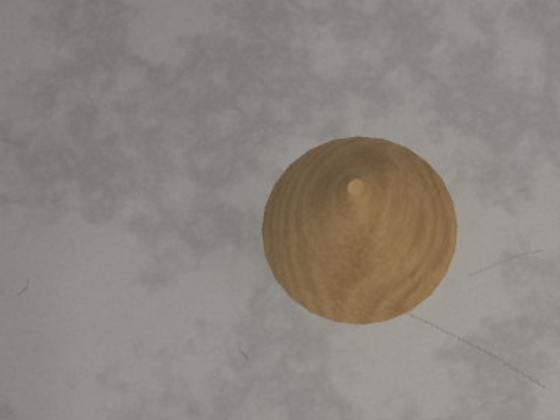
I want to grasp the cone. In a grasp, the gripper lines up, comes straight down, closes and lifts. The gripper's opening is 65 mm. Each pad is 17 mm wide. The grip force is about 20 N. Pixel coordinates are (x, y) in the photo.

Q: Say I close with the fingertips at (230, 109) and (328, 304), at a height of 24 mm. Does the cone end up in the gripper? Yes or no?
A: No
